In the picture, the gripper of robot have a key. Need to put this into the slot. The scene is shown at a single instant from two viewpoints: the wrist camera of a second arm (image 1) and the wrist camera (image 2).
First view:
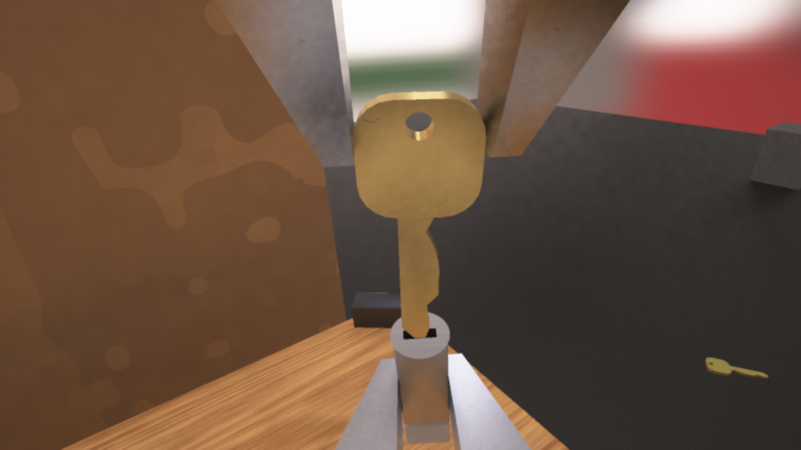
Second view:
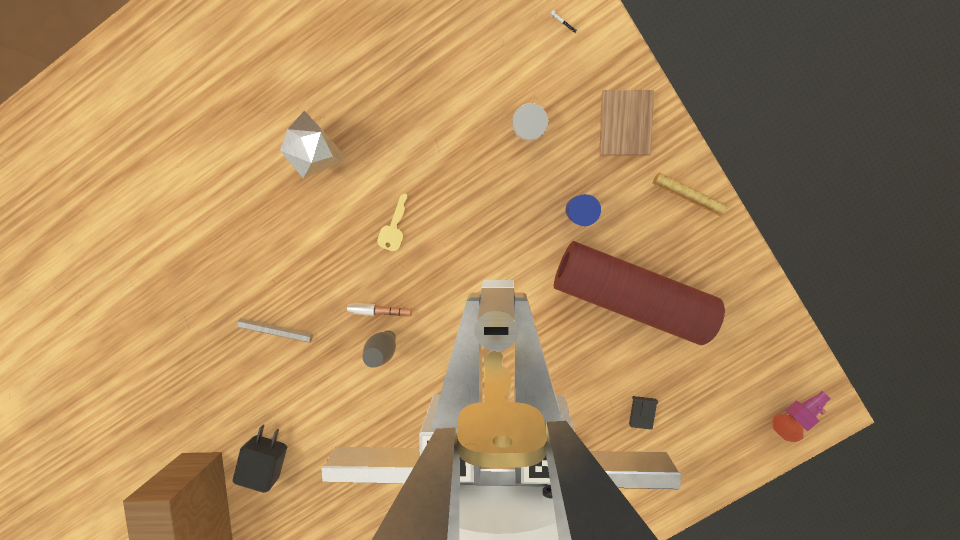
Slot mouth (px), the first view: (419, 333)
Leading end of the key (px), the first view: (419, 333)
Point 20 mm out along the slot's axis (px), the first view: (414, 262)
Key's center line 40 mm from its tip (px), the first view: (418, 142)
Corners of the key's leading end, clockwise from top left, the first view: (414, 329), (424, 328), (425, 337), (414, 337)
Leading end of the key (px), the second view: (495, 354)
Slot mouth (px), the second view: (496, 331)
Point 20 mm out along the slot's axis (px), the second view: (494, 362)
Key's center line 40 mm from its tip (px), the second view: (501, 439)
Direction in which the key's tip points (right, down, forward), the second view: [0.00, -0.27, 0.96]
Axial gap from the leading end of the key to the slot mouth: 5.8 mm
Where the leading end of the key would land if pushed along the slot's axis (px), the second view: (496, 346)
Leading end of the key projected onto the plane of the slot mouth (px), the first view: (421, 352)
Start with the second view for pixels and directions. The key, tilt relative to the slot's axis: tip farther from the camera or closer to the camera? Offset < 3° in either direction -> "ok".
ok
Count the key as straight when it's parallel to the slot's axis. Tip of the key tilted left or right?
Left
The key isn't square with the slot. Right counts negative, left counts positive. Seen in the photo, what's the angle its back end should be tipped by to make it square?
3°
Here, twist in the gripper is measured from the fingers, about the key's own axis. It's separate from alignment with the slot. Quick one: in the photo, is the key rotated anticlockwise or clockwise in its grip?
It's rotated clockwise in its grip.
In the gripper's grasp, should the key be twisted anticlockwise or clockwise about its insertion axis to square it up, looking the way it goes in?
Anticlockwise
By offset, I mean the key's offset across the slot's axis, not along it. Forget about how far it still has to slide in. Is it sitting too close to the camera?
No
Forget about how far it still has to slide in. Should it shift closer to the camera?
Yes
